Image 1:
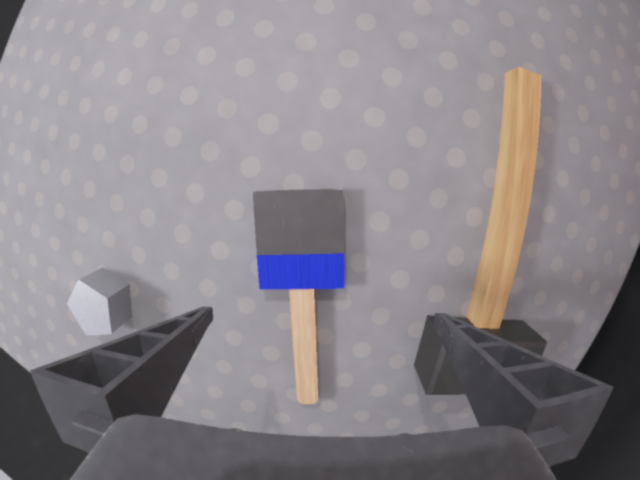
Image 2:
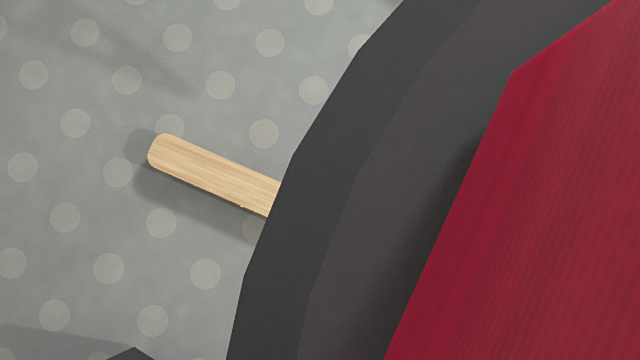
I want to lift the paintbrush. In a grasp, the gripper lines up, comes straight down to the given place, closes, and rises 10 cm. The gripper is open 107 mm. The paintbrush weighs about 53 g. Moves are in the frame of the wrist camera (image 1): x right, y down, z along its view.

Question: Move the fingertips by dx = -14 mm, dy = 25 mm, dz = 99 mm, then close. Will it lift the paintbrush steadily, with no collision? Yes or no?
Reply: Yes

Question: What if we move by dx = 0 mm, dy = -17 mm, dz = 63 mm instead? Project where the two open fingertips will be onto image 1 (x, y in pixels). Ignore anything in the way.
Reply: (242, 267) and (403, 271)

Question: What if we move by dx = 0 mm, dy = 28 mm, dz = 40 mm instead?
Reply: (235, 342) and (409, 347)

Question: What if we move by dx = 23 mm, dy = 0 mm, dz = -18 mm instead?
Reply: (250, 324) and (492, 324)

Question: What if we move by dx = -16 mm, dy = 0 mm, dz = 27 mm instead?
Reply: (201, 301) and (390, 309)
